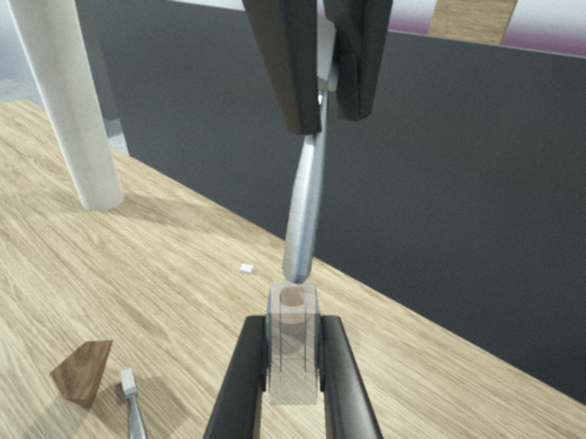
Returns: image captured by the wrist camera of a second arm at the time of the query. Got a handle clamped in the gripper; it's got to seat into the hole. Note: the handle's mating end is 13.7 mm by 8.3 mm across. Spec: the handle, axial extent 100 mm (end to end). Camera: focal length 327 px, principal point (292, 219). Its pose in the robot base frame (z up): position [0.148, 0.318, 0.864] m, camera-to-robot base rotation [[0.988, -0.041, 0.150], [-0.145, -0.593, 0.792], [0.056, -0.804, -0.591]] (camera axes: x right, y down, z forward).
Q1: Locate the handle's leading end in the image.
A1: (294, 281)
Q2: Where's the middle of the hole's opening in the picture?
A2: (293, 296)
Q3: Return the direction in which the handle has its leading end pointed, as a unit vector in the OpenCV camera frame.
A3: [-0.15, 0.99, 0.01]
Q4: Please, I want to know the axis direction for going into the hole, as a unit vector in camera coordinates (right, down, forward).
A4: [0.00, 0.96, 0.27]
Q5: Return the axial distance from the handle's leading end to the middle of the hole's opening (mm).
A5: 2.9 mm
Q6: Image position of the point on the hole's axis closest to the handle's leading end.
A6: (293, 288)
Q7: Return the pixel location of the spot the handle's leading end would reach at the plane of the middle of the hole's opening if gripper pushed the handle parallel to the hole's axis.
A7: (294, 288)
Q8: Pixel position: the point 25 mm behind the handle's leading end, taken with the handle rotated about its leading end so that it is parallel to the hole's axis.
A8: (294, 219)
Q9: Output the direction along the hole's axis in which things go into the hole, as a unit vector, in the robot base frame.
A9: [0.00, -0.36, -0.93]
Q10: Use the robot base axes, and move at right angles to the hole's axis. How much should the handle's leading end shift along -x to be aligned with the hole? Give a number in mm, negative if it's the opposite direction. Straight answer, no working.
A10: 1.4
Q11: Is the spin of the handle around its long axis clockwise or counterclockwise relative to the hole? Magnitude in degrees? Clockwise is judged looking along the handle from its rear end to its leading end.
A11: Counterclockwise, 34°
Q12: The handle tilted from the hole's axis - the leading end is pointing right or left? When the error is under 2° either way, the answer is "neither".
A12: Left
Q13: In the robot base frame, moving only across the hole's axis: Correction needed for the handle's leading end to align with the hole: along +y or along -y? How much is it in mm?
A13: -y, 5.6 mm
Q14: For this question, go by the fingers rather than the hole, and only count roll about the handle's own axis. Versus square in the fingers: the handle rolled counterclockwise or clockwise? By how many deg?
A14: Counterclockwise, 6°
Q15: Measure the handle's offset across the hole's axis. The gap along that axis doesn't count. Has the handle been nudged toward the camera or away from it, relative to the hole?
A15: Away from it
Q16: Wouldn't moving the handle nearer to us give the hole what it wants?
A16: Yes
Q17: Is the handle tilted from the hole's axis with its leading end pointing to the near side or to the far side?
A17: Near side
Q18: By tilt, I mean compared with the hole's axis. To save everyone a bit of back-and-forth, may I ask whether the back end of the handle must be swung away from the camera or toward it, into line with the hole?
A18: Toward
